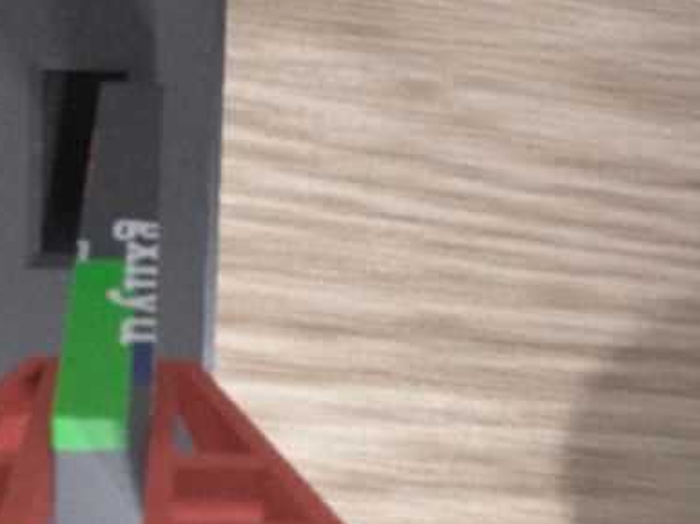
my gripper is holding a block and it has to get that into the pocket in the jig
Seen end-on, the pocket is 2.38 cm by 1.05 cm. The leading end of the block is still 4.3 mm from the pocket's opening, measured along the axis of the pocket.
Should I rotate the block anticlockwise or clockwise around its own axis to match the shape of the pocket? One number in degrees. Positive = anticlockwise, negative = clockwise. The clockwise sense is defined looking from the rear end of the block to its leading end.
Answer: 0

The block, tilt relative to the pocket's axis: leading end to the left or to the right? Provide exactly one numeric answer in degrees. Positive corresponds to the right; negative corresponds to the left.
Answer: 0

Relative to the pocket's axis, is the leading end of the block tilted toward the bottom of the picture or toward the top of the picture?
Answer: Up

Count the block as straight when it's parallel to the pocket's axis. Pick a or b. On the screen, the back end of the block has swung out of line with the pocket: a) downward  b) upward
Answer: a

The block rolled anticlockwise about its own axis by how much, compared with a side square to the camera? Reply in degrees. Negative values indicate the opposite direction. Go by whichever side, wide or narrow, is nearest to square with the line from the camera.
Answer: 3

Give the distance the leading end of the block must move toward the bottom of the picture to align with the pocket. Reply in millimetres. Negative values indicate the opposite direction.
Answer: 1.7

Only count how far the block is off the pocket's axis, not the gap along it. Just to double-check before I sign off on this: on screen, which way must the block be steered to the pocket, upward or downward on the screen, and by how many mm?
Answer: Downward, 1.7 mm

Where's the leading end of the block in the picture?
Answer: (131, 159)

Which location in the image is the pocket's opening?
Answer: (82, 165)

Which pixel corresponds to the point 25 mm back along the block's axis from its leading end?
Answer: (121, 266)

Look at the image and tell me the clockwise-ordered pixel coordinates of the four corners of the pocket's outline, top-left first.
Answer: (41, 70), (127, 73), (122, 258), (38, 256)

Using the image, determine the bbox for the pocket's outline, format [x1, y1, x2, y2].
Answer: [38, 70, 127, 258]

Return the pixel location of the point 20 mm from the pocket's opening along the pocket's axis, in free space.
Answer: (66, 209)

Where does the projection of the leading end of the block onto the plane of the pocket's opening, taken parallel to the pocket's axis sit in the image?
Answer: (132, 151)

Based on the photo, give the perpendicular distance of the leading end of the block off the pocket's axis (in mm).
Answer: 6.5
